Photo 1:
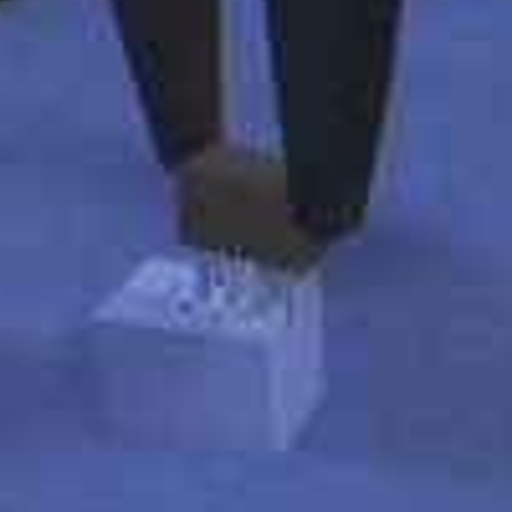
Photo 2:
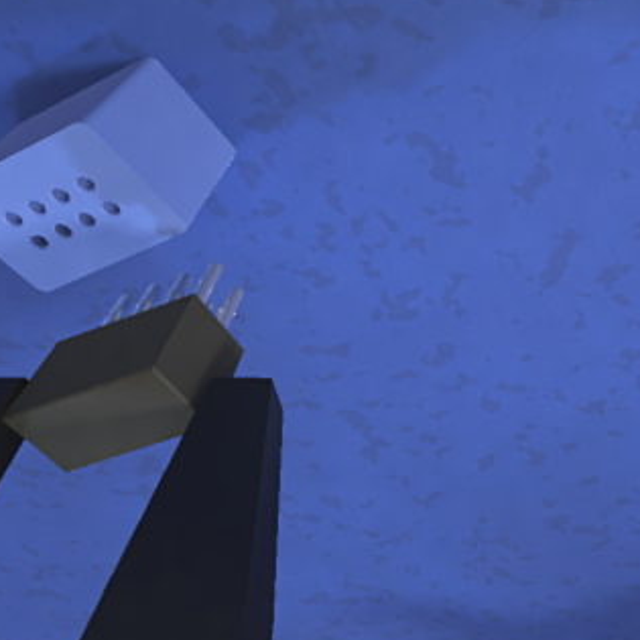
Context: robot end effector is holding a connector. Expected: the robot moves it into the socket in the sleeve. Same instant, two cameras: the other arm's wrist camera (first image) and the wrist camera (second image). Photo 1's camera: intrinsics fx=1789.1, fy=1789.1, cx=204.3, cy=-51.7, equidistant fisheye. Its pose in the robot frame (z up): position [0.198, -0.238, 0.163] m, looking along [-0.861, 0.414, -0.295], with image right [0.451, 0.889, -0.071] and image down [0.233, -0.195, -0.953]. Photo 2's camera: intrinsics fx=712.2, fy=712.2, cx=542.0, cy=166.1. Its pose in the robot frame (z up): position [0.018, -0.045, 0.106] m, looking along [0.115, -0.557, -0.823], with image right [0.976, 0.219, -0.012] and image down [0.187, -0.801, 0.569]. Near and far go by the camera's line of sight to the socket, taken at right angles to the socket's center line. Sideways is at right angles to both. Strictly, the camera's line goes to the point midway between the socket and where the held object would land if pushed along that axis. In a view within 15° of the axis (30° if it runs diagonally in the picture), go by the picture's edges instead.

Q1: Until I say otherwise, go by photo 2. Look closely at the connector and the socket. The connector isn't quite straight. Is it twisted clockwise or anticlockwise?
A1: clockwise
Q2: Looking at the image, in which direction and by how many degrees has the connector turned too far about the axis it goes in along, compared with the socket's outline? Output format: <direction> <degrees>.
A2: clockwise 5
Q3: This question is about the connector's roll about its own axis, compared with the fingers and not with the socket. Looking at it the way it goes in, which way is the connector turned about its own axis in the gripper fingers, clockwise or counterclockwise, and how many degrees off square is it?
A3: 21° counterclockwise
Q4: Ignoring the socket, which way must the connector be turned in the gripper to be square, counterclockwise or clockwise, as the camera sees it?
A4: It must be turned clockwise in the gripper.
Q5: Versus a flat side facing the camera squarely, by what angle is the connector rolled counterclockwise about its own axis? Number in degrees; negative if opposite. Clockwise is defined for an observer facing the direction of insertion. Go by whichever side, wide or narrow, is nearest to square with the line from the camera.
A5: -33
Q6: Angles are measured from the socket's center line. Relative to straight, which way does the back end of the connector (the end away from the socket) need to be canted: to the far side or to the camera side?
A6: Far side
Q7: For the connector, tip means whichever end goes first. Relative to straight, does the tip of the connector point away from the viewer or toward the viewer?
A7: away
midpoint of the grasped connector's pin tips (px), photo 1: (255, 302)
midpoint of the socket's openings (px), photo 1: (207, 299)
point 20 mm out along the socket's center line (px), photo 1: (199, 191)
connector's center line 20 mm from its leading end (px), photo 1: (258, 184)
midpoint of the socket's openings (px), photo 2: (61, 214)
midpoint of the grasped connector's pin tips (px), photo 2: (181, 296)
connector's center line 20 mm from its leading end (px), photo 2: (117, 405)
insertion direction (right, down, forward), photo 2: [0.01, -0.57, 0.82]
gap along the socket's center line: 10.2 mm
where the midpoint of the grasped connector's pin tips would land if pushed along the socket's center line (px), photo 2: (208, 249)
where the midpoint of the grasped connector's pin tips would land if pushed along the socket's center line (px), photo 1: (259, 358)
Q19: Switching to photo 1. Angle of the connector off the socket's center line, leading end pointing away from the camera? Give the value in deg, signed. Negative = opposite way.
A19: 0
